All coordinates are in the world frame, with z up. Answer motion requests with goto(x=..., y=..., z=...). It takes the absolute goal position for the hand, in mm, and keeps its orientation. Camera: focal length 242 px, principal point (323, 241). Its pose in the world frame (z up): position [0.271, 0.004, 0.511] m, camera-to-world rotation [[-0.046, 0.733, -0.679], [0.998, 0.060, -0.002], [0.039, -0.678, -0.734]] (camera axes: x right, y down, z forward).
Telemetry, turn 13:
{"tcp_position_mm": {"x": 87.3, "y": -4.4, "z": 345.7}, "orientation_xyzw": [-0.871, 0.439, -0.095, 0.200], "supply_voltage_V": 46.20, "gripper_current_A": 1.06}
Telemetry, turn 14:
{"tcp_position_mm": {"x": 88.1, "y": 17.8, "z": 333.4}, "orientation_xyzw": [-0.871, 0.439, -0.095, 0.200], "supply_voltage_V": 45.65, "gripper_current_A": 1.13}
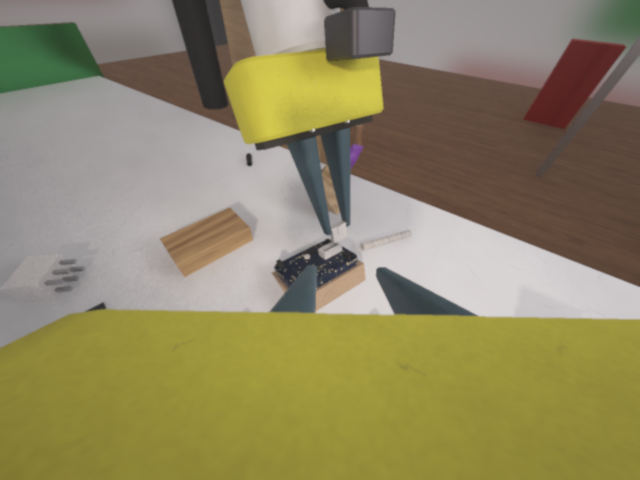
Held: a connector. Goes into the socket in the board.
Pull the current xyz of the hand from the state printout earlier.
{"x": 88.1, "y": 17.8, "z": 333.4}

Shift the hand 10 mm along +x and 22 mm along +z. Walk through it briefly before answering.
Now at {"x": 88.1, "y": 17.8, "z": 333.4}
Move by {"x": 10.0, "y": 0.0, "z": 22.0}
x: 88.1 + 10.0 = 98.1
y: 17.8 + 0.0 = 17.8
z: 333.4 + 22.0 = 355.4
So: goto(x=98.1, y=17.8, z=355.4)
